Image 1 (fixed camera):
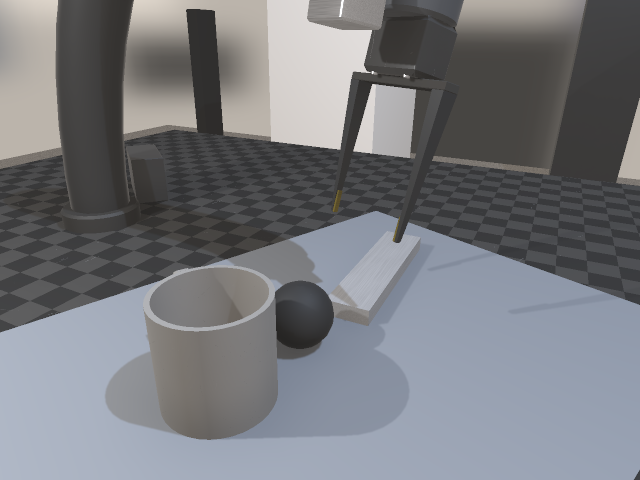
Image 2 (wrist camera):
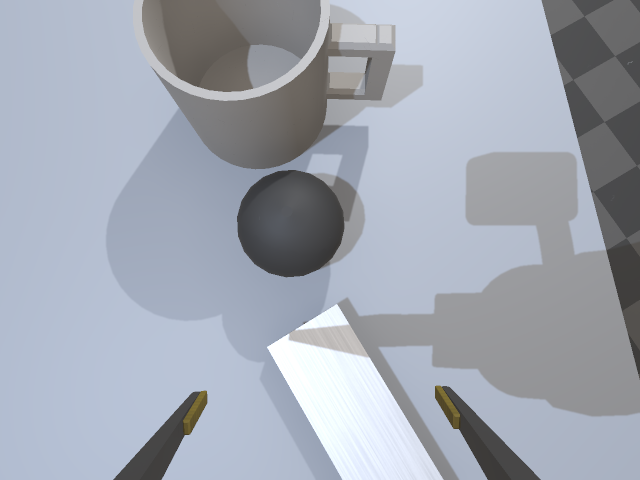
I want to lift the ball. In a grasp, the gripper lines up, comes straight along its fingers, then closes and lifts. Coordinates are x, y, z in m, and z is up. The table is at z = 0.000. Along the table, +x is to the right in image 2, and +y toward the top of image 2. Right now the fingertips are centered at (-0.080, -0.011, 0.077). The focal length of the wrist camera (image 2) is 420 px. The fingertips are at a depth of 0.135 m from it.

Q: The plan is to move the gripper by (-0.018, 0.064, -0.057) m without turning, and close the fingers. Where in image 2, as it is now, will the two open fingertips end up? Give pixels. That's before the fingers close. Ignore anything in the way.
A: (207, 233) and (359, 230)

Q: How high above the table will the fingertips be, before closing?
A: 0.021 m

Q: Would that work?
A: Yes.
